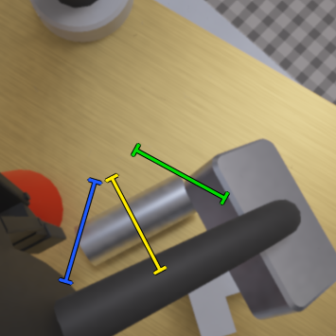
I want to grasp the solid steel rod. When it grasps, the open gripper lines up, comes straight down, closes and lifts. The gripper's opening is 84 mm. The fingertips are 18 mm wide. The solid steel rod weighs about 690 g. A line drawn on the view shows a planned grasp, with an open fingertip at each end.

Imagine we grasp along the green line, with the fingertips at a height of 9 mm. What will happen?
A finger catches its edge, and pushes it aside.
